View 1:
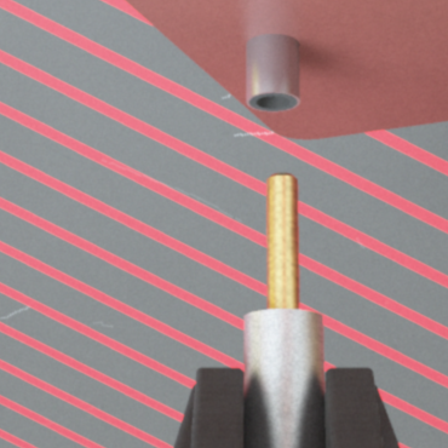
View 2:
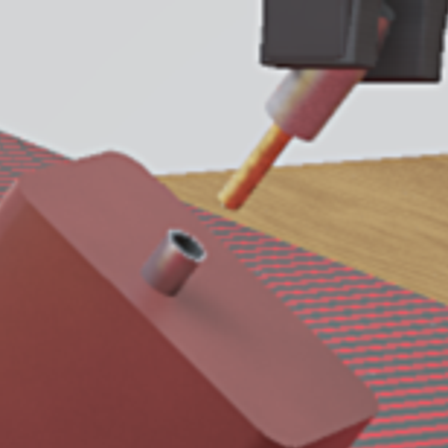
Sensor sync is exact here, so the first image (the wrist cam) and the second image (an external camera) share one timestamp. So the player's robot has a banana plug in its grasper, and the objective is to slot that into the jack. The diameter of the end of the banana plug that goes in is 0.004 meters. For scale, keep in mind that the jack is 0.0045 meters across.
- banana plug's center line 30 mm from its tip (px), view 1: [284, 417]
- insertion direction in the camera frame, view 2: [-0.60, 0.67, 0.44]
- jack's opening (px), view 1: [273, 102]
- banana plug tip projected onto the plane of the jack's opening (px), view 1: [281, 104]
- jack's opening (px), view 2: [186, 244]
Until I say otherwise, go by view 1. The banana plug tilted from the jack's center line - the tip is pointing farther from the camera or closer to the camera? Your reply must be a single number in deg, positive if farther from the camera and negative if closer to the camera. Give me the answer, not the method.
0.0
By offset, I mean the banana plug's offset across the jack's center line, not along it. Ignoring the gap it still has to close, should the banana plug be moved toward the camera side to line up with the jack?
Yes
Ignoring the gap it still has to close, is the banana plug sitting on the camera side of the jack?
No
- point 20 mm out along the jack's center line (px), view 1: [274, 253]
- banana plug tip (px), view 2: [227, 204]
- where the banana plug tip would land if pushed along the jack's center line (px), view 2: [193, 249]
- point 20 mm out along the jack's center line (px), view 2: [256, 152]
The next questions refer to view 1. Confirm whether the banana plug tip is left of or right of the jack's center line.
right
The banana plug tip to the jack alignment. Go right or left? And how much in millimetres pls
left, 1 mm
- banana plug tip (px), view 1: [282, 175]
